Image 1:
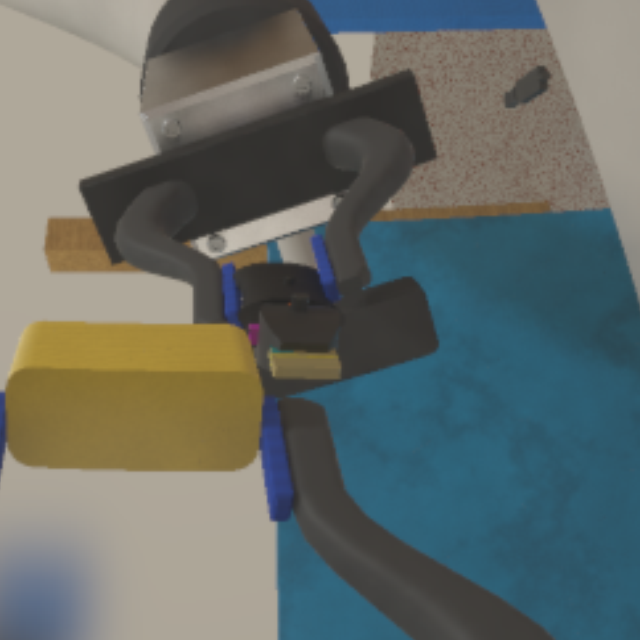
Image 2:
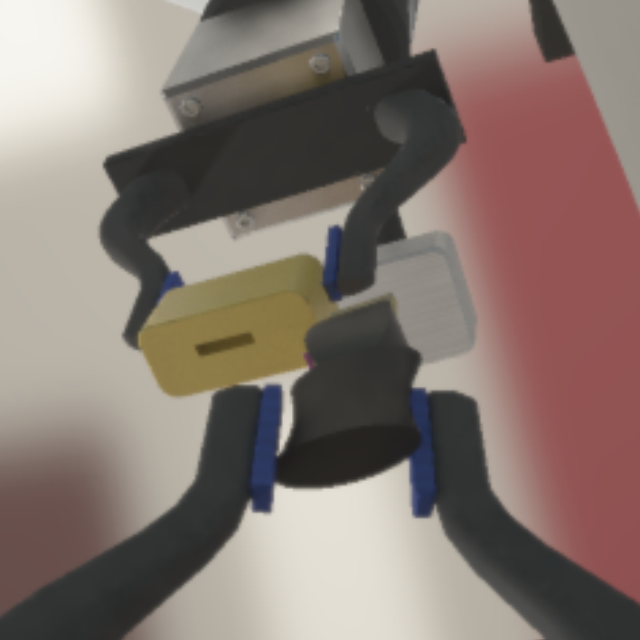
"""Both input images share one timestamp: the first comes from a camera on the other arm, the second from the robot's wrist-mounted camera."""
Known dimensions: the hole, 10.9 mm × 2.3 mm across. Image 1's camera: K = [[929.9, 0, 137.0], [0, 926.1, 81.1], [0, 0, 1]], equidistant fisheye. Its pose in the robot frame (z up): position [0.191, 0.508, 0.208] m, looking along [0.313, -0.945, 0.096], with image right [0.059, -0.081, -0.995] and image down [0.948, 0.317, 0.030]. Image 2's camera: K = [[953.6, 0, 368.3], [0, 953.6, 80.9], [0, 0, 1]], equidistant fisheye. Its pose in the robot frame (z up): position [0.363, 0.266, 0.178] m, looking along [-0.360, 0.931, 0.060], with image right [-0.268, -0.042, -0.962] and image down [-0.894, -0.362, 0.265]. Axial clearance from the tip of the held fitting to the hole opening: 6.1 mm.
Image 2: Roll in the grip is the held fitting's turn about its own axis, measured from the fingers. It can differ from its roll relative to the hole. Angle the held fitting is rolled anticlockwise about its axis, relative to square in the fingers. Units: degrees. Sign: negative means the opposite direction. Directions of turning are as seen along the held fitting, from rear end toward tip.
23.5

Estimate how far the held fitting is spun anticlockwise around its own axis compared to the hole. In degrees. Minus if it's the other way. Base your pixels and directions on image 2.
2.4

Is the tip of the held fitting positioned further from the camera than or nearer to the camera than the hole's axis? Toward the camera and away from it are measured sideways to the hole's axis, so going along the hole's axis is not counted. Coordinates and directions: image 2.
Nearer

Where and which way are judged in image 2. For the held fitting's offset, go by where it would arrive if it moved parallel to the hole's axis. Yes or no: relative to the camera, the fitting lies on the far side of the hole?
No
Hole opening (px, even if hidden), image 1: (129, 374)
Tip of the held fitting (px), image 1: (307, 373)
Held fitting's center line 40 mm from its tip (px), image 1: (281, 284)
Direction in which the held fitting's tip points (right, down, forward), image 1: [-0.05, 0.14, -0.99]
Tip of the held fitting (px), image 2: (364, 307)
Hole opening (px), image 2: (224, 344)
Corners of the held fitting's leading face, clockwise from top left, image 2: (333, 311), (391, 292), (395, 302), (337, 321)
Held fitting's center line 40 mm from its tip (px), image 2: (346, 445)
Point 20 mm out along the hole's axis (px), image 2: (195, 404)
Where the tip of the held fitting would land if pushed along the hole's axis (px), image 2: (367, 291)
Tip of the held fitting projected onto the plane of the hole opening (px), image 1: (314, 390)
